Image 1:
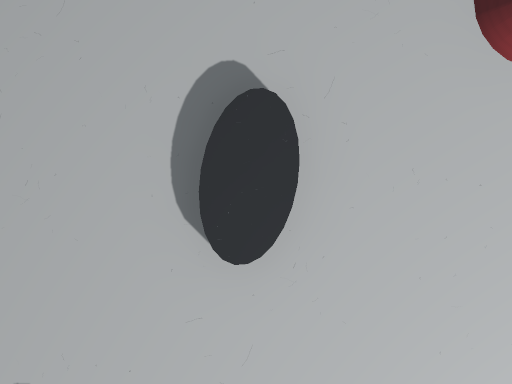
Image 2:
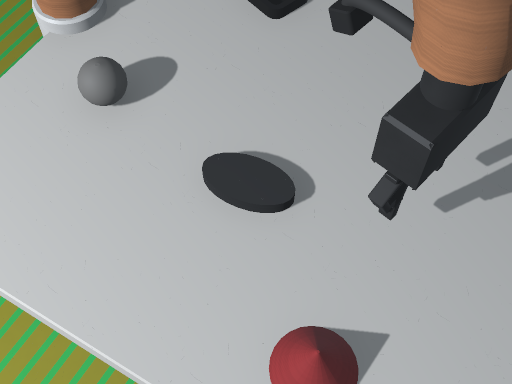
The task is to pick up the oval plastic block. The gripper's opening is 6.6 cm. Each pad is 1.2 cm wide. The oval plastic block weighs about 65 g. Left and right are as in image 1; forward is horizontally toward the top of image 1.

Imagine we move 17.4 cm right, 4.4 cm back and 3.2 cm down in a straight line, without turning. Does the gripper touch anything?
Yes
